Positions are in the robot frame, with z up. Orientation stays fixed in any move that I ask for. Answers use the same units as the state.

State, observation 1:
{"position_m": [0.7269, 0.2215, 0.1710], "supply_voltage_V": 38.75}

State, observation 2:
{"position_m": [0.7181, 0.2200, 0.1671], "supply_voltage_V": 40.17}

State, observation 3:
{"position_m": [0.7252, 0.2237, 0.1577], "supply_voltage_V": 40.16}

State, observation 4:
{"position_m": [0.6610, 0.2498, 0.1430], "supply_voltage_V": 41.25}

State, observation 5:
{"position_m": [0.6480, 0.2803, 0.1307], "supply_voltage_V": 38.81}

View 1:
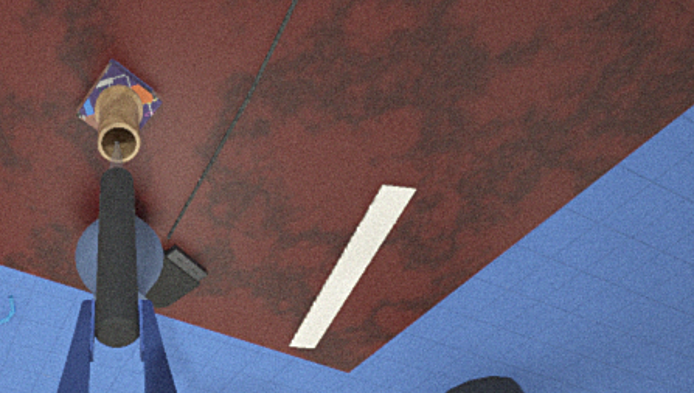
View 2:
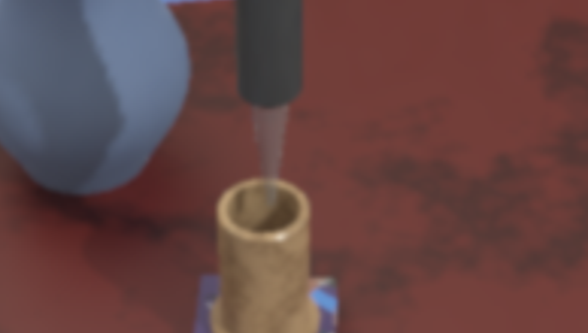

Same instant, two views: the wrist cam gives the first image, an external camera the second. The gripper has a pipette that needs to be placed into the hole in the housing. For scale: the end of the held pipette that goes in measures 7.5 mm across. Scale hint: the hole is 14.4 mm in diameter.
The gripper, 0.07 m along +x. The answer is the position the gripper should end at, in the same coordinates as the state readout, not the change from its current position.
[0.7180, 0.2803, 0.1307]
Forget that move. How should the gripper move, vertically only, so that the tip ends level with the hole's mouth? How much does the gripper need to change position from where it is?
[0.0000, 0.0000, -0.0020]
